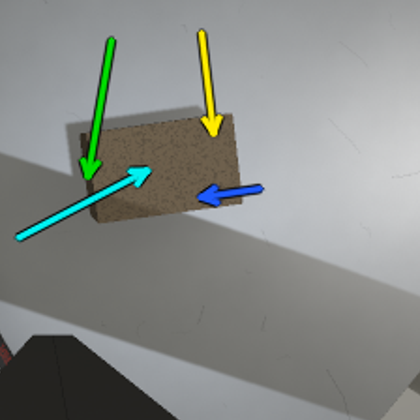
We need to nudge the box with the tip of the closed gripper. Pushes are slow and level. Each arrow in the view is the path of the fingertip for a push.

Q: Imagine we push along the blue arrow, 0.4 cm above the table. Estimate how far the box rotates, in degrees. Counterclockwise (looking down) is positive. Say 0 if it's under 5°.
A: -18
